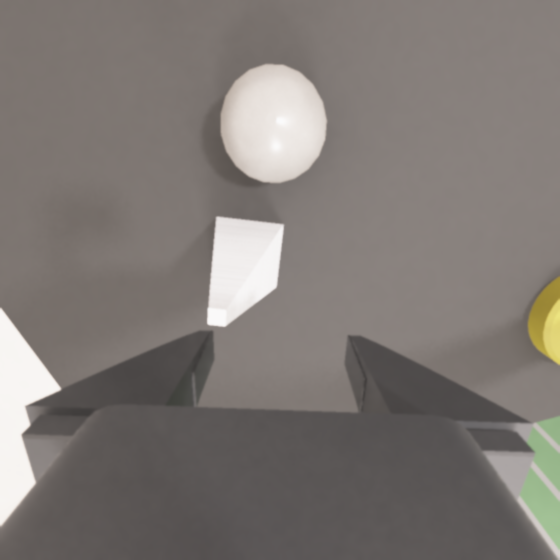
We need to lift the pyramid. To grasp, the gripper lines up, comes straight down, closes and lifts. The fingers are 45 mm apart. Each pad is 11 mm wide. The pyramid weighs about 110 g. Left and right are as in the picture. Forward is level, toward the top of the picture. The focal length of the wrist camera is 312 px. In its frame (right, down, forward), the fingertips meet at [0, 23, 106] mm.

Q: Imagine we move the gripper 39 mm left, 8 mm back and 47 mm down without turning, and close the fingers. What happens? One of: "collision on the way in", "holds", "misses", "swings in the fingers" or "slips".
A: holds

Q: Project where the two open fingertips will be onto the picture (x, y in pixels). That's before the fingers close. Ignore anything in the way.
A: [156, 309] and [247, 312]

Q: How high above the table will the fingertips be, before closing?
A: 105 mm

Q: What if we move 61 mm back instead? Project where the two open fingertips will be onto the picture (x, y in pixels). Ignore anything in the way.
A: [224, 477] and [335, 481]

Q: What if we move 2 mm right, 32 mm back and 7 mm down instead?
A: [229, 405] and [342, 409]

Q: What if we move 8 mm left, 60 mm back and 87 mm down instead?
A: [236, 356] and [303, 358]

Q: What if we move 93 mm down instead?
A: [246, 267] and [318, 269]
